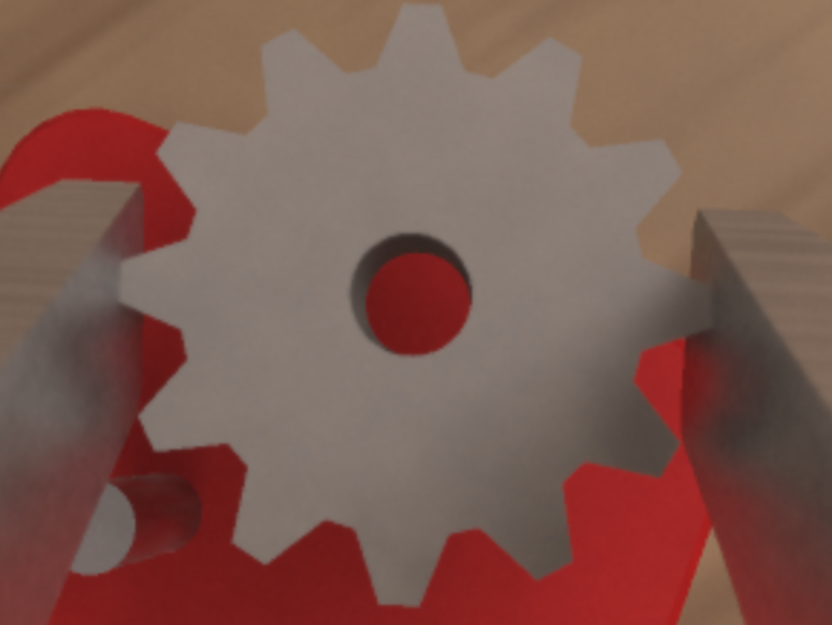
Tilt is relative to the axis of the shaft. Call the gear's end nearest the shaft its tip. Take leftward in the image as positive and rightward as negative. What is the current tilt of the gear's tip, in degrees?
3°

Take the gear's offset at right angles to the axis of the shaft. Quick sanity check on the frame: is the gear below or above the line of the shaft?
Above

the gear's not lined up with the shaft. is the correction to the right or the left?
to the left

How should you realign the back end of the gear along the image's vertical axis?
Tilt it up
